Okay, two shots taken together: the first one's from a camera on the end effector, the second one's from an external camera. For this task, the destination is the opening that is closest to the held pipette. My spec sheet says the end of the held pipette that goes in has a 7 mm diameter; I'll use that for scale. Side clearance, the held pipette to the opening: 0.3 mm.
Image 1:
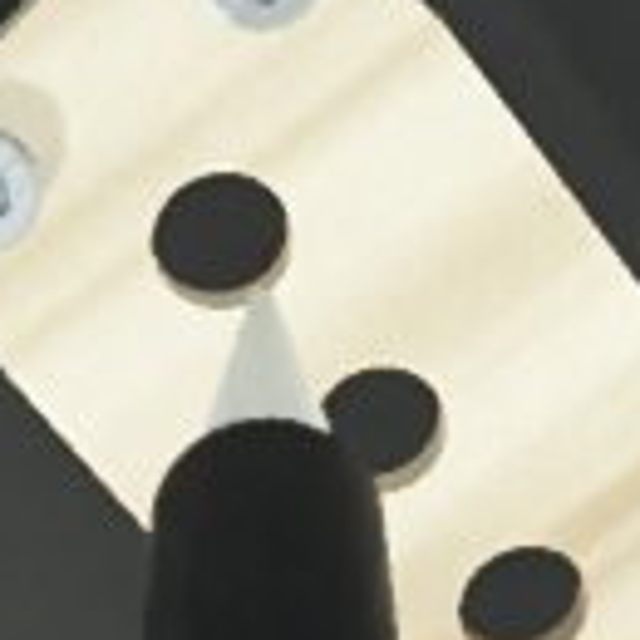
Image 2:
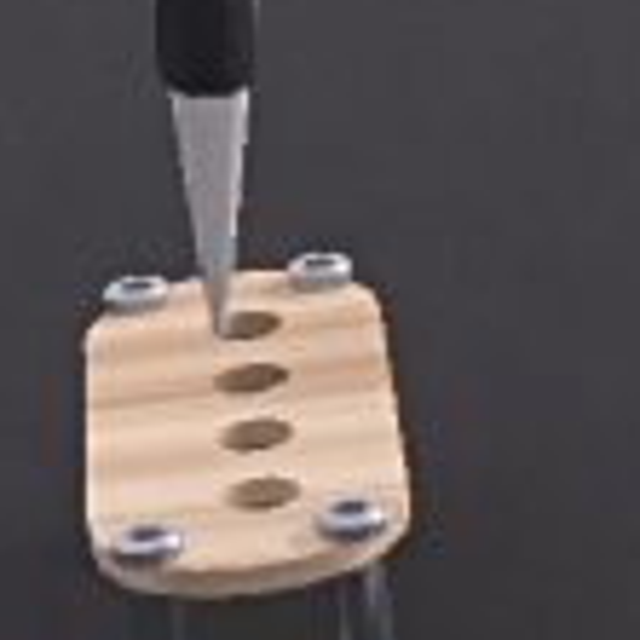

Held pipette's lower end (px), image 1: (262, 304)
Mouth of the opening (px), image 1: (222, 241)
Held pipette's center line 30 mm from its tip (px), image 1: (268, 585)
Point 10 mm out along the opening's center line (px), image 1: (243, 306)
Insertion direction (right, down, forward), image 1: [-0.13, -0.44, 0.89]
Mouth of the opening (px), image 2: (260, 494)
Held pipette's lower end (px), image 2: (218, 329)
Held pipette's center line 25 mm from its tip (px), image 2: (208, 71)
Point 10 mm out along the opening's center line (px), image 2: (247, 393)
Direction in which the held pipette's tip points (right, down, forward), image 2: [0.03, 0.87, 0.49]
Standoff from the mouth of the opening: 17.3 mm
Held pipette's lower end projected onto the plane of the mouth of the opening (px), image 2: (241, 505)
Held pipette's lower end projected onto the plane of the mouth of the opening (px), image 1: (224, 191)
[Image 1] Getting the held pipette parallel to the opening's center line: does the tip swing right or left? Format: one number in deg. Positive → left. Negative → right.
+6
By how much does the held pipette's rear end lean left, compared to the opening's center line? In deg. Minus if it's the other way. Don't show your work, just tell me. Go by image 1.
+6
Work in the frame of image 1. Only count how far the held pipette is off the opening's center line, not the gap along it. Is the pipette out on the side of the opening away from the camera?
No
